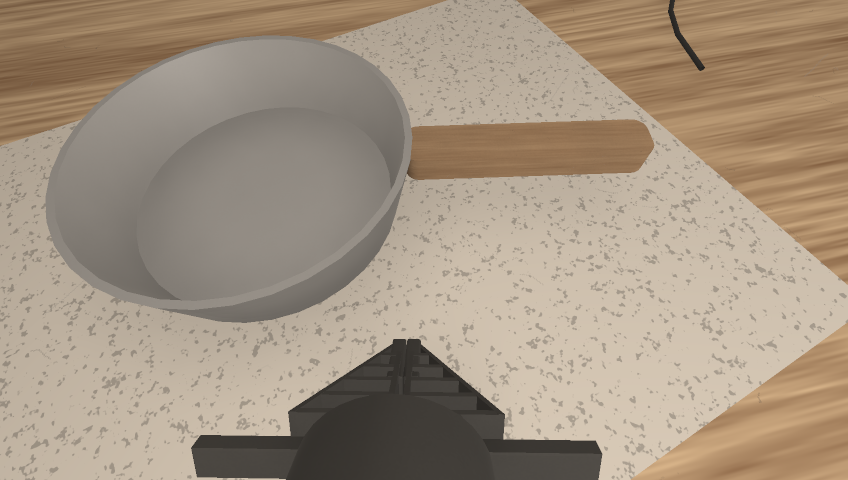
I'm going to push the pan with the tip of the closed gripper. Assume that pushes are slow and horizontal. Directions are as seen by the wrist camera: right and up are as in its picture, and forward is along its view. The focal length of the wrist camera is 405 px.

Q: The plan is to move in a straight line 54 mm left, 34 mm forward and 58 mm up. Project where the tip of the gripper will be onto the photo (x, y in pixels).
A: (304, 222)

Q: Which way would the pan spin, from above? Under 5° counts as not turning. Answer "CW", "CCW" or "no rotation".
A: no rotation

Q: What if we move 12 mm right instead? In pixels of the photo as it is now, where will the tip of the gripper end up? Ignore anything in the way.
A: (434, 353)
